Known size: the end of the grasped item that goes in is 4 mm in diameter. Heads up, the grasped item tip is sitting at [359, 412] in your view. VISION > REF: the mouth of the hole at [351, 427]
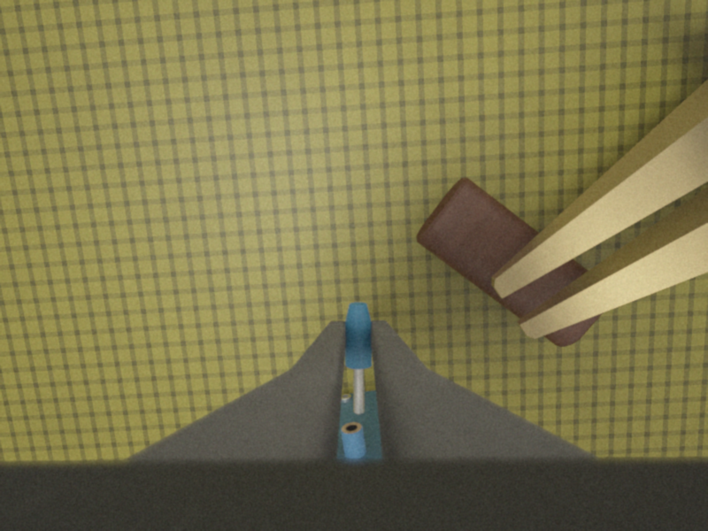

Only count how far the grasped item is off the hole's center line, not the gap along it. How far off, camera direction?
2.2 mm too far from the camera.

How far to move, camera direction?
2.2 mm toward the camera.

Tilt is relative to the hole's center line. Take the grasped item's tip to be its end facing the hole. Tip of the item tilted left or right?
Left
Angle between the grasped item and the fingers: 90°
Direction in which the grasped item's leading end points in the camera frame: [0.01, 1.00, 0.10]
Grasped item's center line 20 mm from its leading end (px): [358, 359]
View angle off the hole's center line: 60°
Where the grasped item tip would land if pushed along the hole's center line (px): [360, 423]
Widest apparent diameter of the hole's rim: 12 px
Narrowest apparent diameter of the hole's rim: 7 px
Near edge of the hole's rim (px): [352, 431]

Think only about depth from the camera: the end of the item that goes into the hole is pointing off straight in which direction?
Toward the camera
